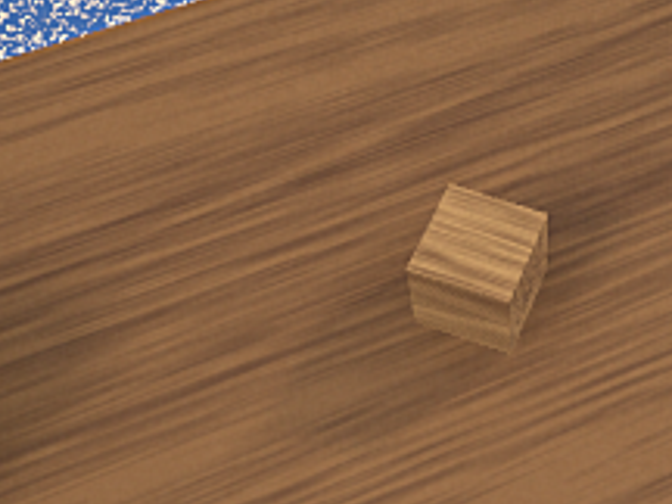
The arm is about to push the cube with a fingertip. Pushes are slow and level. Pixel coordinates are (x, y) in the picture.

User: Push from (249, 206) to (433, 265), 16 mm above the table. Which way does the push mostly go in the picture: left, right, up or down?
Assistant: right

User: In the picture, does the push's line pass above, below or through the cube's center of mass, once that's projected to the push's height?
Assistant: Below it

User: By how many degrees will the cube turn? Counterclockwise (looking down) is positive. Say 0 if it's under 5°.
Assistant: 14
